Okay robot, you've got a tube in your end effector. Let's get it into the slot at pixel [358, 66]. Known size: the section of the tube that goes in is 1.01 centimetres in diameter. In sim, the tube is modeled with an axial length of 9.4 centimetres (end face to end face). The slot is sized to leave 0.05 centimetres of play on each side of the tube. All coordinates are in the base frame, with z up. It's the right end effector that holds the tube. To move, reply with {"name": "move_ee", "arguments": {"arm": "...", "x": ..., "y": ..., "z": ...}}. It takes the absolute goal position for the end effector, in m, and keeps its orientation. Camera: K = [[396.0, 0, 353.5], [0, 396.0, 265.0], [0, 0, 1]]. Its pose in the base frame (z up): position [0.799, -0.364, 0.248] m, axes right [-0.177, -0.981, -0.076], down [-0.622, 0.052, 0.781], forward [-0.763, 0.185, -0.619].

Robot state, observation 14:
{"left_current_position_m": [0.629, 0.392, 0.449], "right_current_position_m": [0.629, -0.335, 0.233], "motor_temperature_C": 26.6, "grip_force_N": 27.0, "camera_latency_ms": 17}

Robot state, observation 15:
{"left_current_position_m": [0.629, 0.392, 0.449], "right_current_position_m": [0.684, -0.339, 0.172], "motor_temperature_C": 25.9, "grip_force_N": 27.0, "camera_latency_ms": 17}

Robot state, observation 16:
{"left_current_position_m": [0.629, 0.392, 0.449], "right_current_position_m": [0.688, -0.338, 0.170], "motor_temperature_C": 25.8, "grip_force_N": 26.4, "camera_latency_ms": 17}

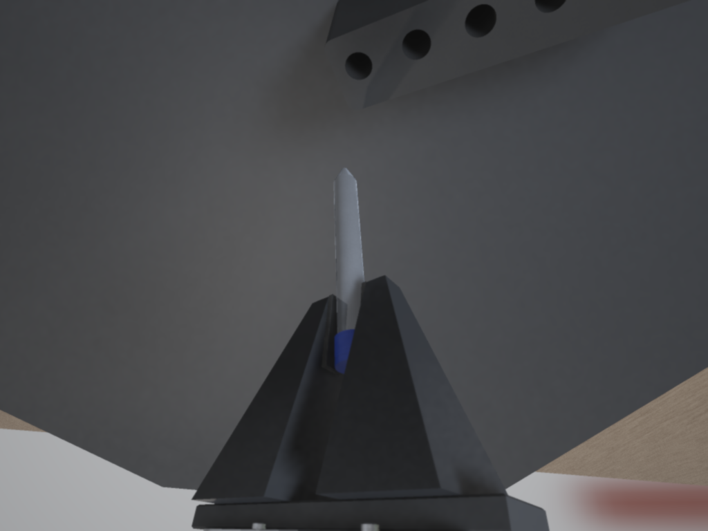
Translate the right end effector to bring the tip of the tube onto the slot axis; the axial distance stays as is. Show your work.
Now at [0.688, -0.338, 0.170]
Move by [0.037, -0.012, 0.000]
x: 0.688 + 0.037 = 0.725
y: -0.338 - 0.012 = -0.350
z: 0.170 + 0.000 = 0.170
So: {"name": "move_ee", "arguments": {"arm": "right", "x": 0.725, "y": -0.350, "z": 0.170}}

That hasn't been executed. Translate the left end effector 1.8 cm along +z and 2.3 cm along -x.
{"name": "move_ee", "arguments": {"arm": "left", "x": 0.606, "y": 0.392, "z": 0.467}}
